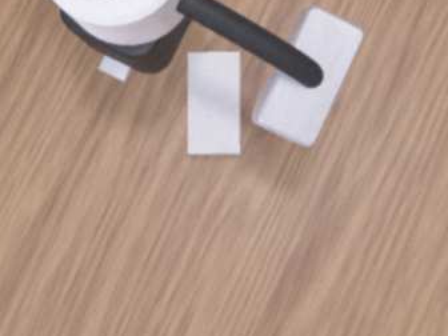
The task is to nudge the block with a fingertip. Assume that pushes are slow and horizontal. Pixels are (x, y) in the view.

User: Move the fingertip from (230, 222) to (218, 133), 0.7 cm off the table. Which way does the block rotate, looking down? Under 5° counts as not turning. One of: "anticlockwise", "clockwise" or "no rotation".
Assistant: no rotation
